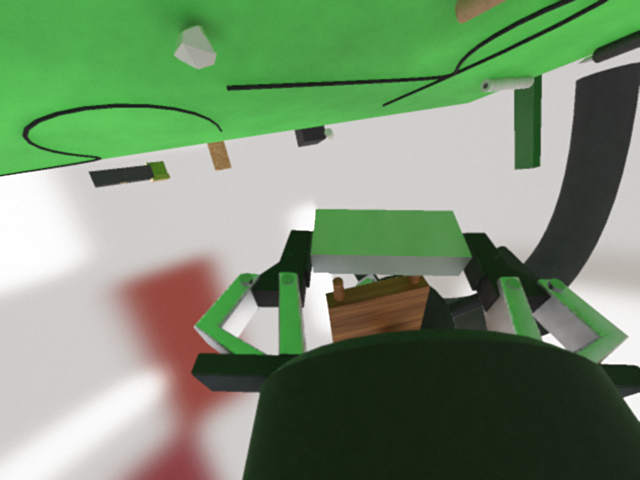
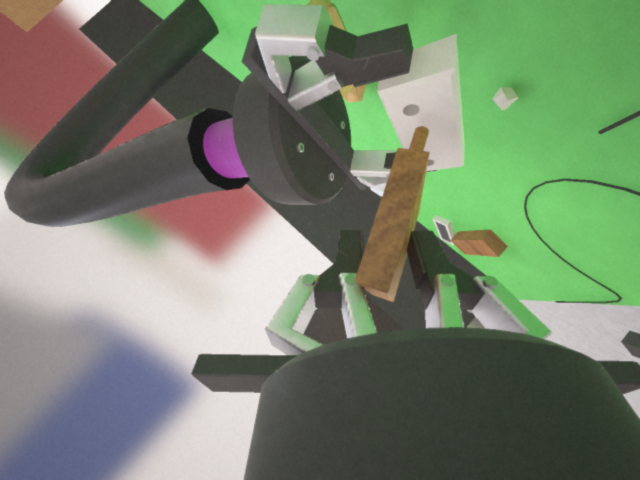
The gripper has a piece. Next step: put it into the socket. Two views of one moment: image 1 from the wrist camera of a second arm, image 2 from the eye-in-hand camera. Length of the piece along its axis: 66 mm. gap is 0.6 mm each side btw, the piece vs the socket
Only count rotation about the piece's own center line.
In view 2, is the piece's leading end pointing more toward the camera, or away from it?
Away

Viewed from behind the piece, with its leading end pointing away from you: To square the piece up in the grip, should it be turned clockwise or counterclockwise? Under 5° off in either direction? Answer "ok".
Clockwise

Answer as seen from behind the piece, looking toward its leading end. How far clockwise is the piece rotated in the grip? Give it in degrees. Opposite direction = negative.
-14.5

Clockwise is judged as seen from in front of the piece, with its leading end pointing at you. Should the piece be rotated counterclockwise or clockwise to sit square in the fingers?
Counterclockwise

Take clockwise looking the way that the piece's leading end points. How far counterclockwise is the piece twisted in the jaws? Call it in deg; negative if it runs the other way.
14.5
